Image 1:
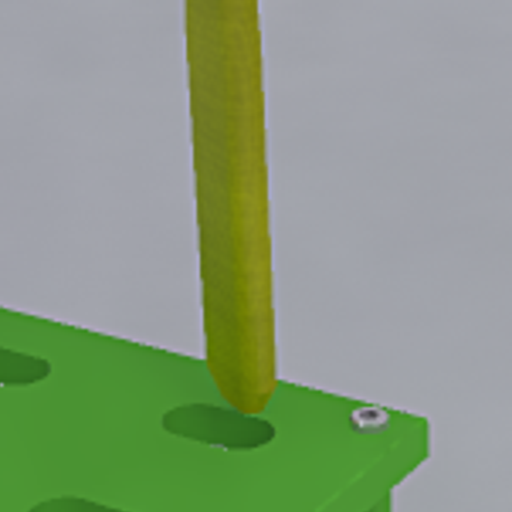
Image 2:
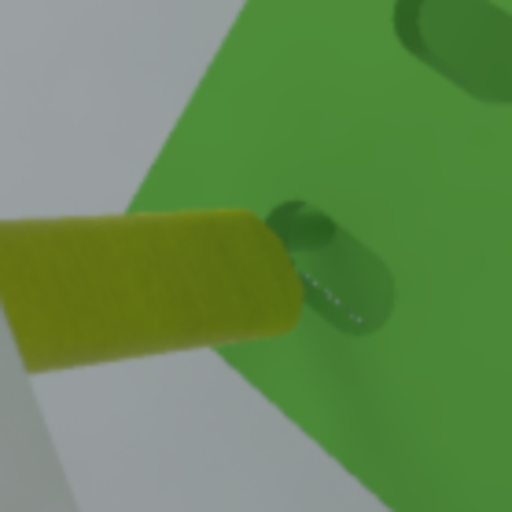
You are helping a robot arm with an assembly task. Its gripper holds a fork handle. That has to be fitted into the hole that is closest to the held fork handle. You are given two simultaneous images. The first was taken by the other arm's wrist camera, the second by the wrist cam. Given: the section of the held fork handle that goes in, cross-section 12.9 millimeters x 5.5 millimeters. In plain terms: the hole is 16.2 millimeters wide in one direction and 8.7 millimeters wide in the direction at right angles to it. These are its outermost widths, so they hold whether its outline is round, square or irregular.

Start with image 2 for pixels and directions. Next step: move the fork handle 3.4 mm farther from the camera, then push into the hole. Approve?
Not yet. That move goes the wrong way. Turn the fork handle 26.6° counterclockwise, as seen from its back end. Move the fork handle 3.4 mm closer to the camera. Then push it straight in.
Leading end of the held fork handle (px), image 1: (242, 401)
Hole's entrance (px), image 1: (217, 426)
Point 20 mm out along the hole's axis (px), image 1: (208, 285)
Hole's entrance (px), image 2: (325, 267)
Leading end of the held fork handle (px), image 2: (278, 269)
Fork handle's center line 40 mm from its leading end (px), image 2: (37, 293)
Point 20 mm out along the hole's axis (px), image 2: (222, 278)
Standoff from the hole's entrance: 3.3 mm
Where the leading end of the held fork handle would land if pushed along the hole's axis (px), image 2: (295, 267)
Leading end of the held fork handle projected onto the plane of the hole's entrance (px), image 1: (244, 424)
